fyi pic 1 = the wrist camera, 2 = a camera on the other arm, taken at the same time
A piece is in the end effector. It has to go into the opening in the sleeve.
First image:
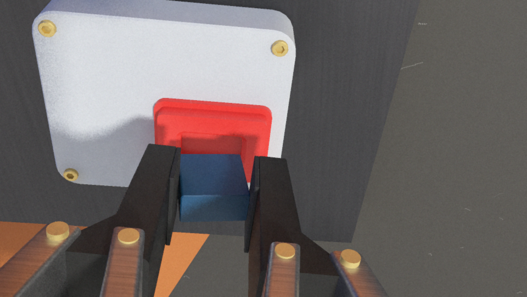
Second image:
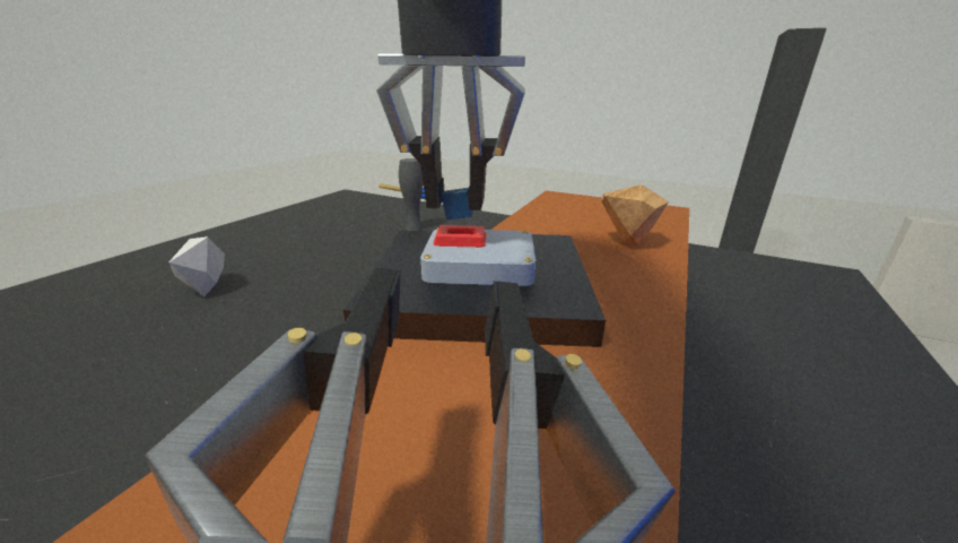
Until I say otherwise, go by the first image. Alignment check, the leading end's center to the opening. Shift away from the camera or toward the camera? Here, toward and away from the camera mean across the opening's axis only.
away
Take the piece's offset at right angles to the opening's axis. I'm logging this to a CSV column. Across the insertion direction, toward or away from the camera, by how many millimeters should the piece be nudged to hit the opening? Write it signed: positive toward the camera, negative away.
-3
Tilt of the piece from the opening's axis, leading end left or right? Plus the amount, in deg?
9.8° left
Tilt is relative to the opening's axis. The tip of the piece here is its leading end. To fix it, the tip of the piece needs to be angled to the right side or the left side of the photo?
It needs to be angled to the right side.
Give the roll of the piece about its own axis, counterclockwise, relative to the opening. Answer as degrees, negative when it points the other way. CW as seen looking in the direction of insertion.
-2.6
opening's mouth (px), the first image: (211, 150)
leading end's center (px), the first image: (208, 166)
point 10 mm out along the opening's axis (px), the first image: (208, 168)
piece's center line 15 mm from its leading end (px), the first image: (213, 196)
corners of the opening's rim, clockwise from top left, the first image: (180, 134), (242, 139), (240, 165), (180, 161)
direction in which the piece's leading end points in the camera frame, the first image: [-0.18, -0.58, 0.80]
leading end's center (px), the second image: (459, 216)
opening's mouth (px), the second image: (460, 231)
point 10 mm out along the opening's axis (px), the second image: (460, 219)
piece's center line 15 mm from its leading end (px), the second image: (456, 198)
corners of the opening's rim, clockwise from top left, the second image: (448, 228), (474, 229), (473, 233), (446, 233)
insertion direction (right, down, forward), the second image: [-0.01, 0.90, 0.43]
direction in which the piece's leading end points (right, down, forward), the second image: [0.16, 0.89, 0.44]
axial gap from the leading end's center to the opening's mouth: 13 mm
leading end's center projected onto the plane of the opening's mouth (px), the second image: (460, 232)
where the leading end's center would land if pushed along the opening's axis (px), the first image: (211, 142)
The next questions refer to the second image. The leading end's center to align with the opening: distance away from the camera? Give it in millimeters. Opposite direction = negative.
3
